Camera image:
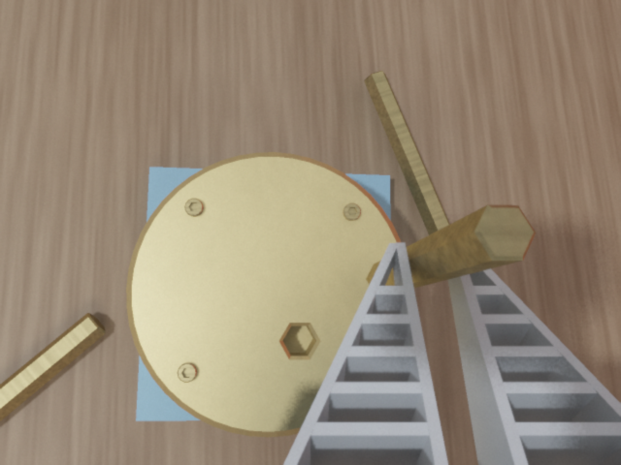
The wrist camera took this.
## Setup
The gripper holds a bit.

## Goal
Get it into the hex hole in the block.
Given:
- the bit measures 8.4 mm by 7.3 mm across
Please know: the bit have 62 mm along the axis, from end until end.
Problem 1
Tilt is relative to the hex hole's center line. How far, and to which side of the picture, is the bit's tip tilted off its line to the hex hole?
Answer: 1.5° to the left

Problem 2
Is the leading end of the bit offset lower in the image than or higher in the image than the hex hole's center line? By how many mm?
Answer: higher, 15 mm

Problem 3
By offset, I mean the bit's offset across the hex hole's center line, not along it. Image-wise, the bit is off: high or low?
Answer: High

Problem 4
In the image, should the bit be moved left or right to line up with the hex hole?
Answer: Left

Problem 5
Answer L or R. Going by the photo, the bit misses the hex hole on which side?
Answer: R

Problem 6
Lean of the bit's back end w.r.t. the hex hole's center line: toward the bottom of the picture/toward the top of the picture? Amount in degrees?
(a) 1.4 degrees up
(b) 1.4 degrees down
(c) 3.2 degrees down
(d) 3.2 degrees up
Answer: d

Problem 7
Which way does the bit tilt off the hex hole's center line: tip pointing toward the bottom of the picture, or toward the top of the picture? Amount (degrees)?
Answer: down, 3.2 degrees
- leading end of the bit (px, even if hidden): [382, 279]
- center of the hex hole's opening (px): [299, 341]
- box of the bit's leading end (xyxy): [368, 266, 395, 292]
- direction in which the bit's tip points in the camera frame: [-0.12, 0.18, 0.97]
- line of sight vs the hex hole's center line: 6.1 degrees
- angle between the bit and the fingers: 60.1 degrees

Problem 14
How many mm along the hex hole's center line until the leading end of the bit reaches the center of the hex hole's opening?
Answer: Can't tell exactly from nearly end-on: probably 4 to 19 mm. A side view would help.
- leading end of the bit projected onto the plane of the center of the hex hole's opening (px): [372, 280]
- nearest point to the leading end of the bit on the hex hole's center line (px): [303, 344]
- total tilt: 3.5 degrees
